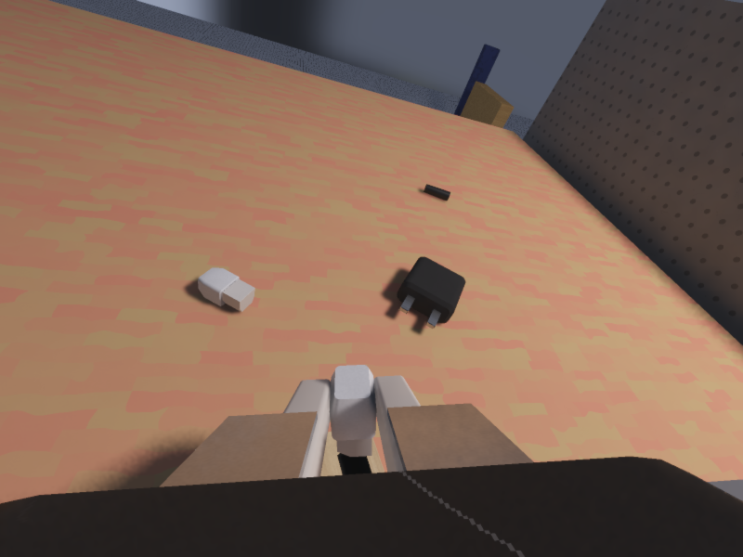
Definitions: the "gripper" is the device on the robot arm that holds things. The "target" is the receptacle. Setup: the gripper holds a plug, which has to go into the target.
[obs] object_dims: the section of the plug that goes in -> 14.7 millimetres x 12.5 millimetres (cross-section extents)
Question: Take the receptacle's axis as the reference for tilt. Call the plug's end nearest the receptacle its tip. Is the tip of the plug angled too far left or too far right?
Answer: Too far right

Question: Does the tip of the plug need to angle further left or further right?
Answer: Further left

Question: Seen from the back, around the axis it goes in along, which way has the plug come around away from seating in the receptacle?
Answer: Clockwise

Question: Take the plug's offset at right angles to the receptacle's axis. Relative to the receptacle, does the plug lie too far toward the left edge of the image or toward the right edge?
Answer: It lies too far toward the left edge.

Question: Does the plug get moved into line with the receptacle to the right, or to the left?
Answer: right

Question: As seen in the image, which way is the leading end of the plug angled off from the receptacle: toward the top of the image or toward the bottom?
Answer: bottom
